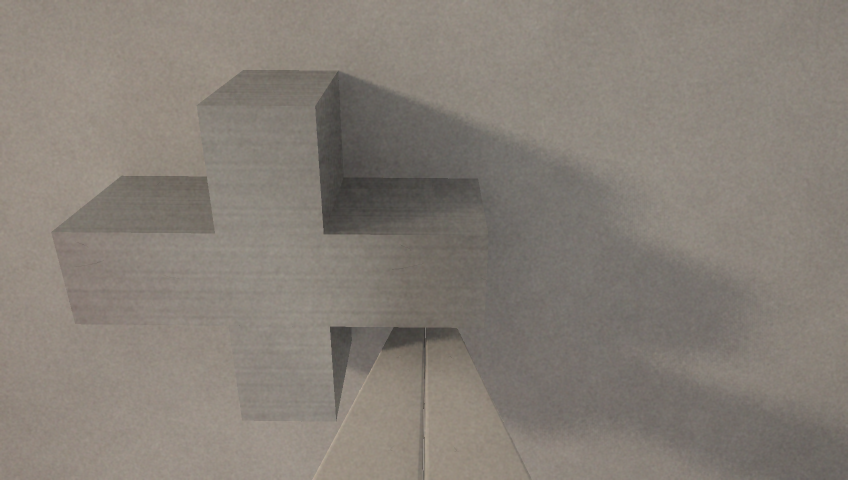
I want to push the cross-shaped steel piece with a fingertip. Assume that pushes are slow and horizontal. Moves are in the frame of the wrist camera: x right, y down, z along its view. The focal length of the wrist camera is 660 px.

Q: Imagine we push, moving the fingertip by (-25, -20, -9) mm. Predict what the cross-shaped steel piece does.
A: It slides along with almost no turn.

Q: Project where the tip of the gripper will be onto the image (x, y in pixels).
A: (313, 259)

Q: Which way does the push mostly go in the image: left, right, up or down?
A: left

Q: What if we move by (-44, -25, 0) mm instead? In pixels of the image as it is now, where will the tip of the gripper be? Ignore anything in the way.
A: (235, 238)

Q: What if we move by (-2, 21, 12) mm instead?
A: (417, 418)
